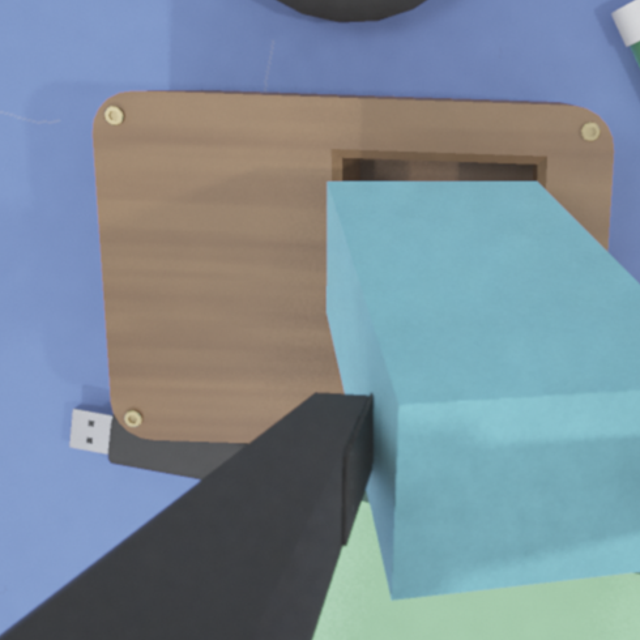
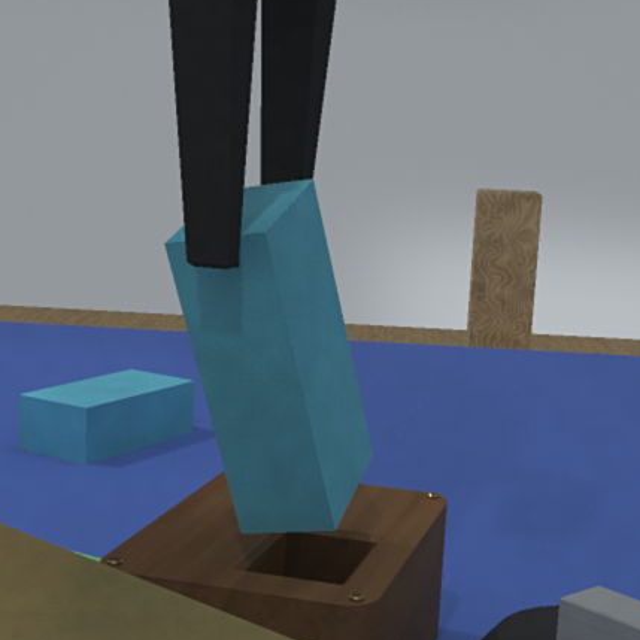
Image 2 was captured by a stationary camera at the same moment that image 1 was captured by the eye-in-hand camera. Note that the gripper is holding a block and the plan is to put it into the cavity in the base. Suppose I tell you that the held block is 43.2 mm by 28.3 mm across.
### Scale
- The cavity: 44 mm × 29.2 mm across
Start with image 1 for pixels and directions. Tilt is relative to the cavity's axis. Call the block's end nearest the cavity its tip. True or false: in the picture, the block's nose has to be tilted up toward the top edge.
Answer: False
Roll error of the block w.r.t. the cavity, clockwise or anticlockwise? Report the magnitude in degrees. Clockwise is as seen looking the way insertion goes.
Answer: clockwise, 1 degree
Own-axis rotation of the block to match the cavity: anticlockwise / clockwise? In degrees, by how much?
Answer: anticlockwise, 1 degree
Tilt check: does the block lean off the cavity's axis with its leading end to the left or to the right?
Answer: left
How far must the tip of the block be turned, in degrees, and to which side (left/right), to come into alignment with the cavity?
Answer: 15 degrees, right
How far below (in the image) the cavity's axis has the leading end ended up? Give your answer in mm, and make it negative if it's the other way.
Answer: 2
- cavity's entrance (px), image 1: [438, 226]
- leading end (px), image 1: [431, 247]
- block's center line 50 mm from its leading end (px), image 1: [490, 355]
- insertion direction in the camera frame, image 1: [0.01, -0.24, 0.97]
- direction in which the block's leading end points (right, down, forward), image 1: [-0.25, -0.41, 0.88]
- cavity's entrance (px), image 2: [311, 551]
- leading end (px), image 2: [309, 493]
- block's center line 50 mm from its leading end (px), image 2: [272, 338]
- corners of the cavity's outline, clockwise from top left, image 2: [240, 567], [287, 524], [377, 536], [339, 582]
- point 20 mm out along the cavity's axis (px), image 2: [315, 486]
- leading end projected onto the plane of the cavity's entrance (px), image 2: [306, 550]
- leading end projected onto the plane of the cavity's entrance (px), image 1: [437, 234]
